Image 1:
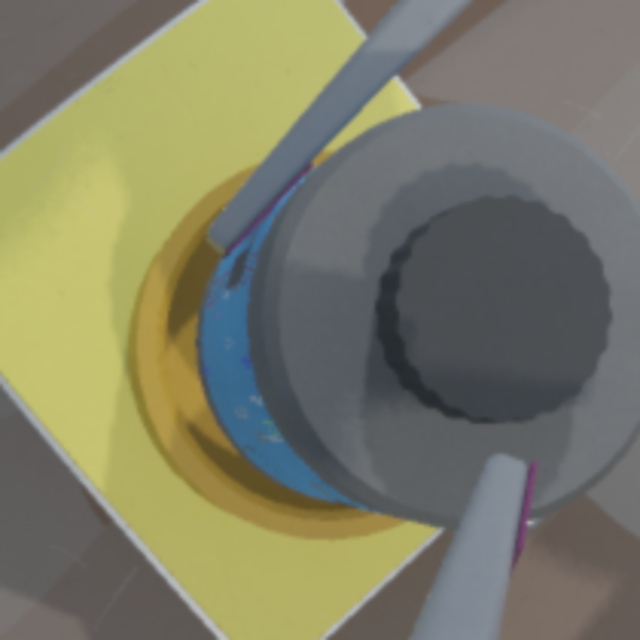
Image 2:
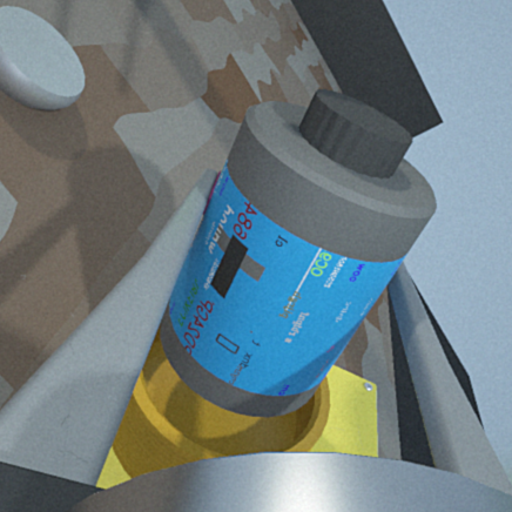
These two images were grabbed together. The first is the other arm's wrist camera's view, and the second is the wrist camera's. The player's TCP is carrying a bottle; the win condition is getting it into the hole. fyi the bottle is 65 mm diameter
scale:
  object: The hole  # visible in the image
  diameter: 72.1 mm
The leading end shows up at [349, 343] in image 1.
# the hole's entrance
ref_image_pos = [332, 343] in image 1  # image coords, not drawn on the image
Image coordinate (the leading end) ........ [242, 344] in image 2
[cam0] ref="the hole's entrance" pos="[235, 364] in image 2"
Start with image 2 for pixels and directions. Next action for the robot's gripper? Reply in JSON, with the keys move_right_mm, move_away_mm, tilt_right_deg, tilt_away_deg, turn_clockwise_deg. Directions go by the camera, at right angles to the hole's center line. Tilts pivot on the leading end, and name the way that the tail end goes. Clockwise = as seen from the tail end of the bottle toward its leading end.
{"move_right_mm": 1.2, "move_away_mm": 0.7, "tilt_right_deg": 0, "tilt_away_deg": 0, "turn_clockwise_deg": 0}

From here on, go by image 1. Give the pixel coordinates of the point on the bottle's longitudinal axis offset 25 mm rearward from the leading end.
[378, 337]

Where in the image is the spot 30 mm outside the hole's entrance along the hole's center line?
[364, 335]

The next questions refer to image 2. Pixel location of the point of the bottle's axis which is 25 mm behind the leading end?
[267, 297]

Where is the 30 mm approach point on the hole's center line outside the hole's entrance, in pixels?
[264, 310]

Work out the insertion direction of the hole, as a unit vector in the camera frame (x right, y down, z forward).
[-0.42, 0.81, 0.42]

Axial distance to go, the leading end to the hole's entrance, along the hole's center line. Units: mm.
12 mm

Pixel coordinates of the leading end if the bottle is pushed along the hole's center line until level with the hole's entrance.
[231, 364]

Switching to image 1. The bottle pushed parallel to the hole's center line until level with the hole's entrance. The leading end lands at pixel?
[337, 346]
